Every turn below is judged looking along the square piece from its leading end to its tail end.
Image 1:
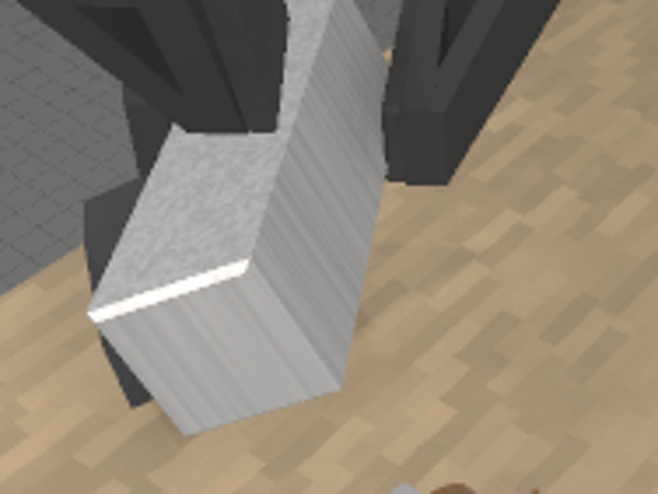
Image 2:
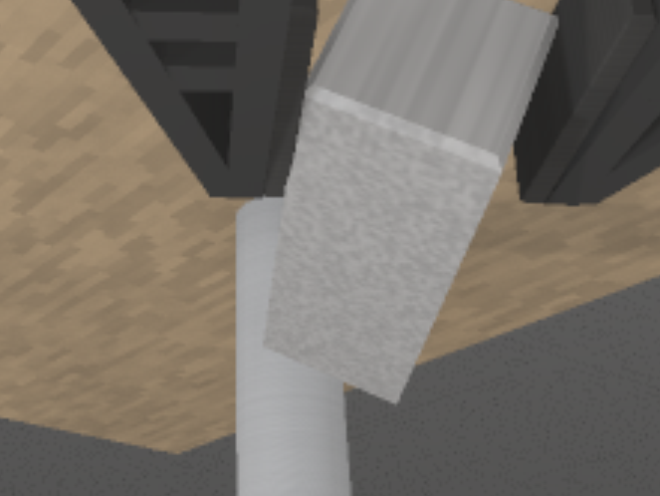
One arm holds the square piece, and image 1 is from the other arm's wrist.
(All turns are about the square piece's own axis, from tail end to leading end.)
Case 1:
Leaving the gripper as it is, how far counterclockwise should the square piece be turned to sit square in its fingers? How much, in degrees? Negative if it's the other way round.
-24
